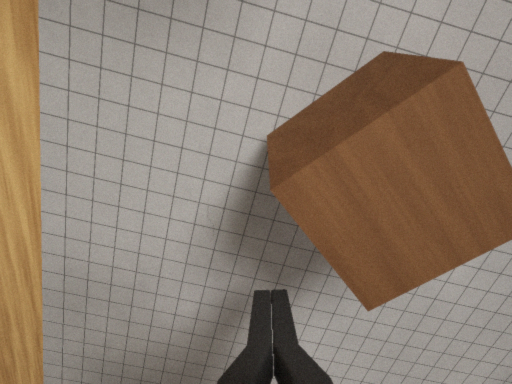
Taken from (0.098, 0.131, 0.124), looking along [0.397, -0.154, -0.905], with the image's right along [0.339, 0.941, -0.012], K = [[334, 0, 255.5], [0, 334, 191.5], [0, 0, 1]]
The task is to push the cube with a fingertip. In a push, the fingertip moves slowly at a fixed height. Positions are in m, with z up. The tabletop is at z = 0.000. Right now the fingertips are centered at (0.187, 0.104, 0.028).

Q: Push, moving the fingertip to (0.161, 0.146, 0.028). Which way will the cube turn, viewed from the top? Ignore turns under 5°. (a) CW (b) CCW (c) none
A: b
